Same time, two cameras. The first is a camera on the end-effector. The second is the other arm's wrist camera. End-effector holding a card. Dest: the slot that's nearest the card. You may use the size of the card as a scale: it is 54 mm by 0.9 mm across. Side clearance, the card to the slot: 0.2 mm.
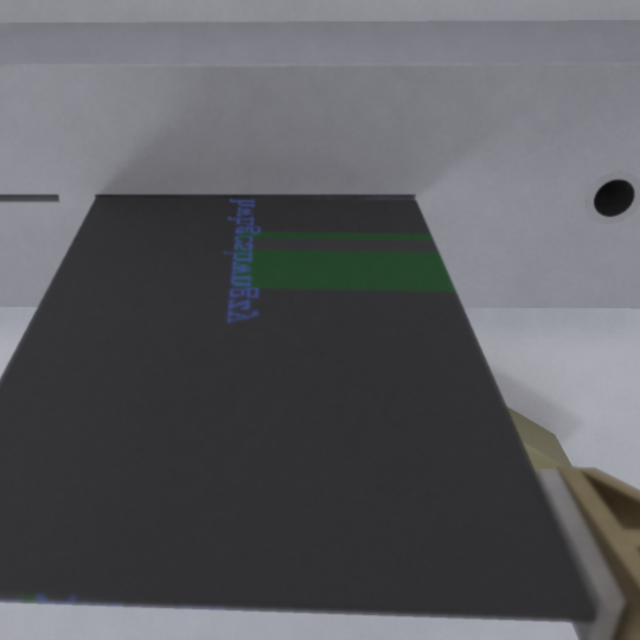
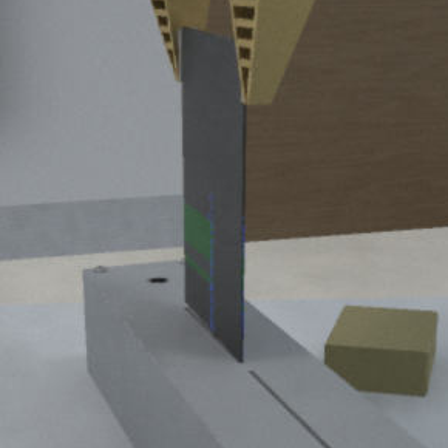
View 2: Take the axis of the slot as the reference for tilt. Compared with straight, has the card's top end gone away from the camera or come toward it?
Toward
